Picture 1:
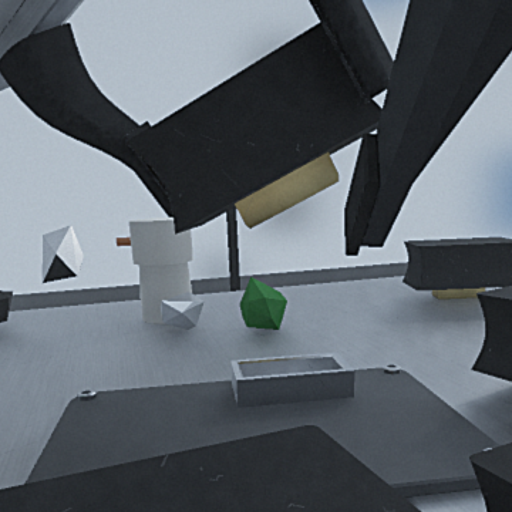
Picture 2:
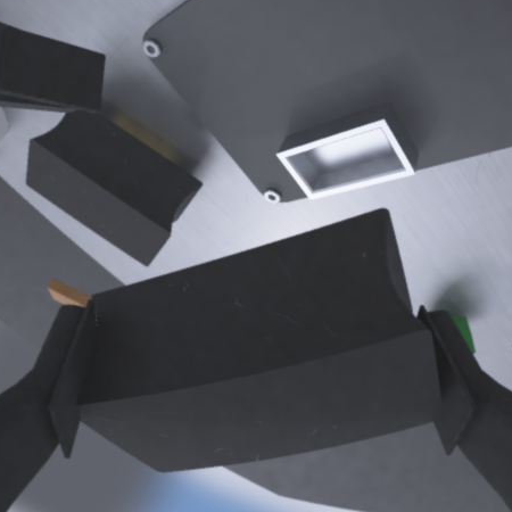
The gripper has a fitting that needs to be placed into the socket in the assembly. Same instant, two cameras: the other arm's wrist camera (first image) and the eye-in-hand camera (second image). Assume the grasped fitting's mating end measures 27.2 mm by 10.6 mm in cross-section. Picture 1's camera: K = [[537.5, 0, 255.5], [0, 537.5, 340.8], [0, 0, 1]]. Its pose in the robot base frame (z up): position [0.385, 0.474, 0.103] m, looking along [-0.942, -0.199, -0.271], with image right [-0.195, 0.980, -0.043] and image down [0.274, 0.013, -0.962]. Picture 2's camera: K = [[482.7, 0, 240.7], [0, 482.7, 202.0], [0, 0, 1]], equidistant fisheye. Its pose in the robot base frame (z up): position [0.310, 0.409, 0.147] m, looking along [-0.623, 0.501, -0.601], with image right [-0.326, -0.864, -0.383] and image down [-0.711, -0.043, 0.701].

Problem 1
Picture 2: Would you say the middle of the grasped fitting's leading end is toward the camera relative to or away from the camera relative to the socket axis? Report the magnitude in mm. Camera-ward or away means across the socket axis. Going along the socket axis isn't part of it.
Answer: Toward, 6.8 mm

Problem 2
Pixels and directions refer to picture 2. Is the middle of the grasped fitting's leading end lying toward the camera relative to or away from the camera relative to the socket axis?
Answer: Toward

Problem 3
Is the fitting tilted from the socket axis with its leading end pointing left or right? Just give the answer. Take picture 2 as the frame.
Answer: Left

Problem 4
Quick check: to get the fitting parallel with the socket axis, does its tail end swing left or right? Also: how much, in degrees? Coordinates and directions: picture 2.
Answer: Left, 21 degrees

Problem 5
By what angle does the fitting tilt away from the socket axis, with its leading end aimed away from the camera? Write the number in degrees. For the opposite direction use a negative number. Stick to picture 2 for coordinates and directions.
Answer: 15

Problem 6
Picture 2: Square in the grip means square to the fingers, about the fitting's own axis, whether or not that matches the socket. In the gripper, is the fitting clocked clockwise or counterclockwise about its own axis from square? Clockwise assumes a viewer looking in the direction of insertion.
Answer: Counterclockwise

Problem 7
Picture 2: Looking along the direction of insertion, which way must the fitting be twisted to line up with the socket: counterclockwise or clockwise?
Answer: counterclockwise

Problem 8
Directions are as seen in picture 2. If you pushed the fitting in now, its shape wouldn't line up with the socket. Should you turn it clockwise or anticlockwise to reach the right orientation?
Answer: Turn it anticlockwise.

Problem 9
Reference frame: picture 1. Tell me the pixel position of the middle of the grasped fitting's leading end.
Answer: [295, 205]

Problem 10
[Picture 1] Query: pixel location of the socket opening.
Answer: [290, 365]

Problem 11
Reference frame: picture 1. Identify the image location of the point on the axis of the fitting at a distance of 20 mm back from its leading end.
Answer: [260, 135]

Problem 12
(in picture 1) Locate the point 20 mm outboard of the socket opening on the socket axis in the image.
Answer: [288, 302]

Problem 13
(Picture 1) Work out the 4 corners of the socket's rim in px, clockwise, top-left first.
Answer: [238, 362], [332, 354], [344, 368], [243, 376]

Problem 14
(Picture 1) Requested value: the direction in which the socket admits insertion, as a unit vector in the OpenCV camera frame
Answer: [0.04, 0.96, 0.27]

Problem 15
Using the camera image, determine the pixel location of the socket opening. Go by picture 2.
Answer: [343, 163]

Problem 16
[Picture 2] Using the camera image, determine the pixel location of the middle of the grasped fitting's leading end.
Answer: [256, 280]

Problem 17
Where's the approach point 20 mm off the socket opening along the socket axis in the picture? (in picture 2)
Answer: [324, 215]

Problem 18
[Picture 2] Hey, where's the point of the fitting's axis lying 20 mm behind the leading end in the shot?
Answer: [260, 363]

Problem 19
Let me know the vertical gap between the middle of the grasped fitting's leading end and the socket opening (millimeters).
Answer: 48.6 mm

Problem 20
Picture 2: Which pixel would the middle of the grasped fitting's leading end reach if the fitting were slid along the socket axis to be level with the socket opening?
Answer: [322, 135]

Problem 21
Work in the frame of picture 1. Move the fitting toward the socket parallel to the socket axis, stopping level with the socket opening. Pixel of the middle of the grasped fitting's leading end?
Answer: [298, 376]
